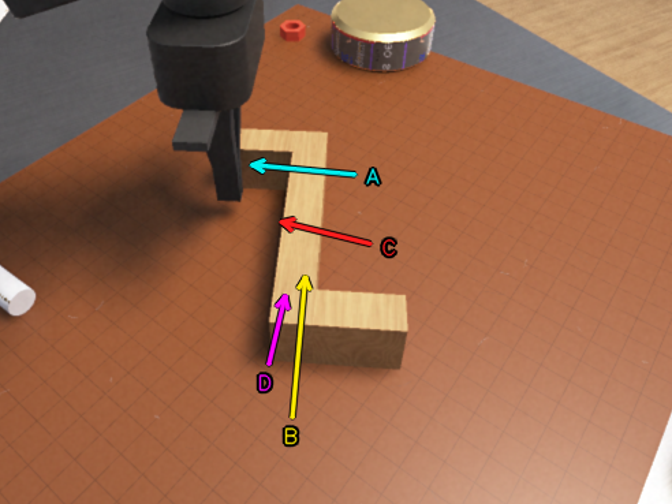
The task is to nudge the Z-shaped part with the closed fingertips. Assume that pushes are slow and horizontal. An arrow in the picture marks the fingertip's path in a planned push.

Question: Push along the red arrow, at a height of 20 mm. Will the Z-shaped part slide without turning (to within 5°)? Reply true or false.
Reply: true
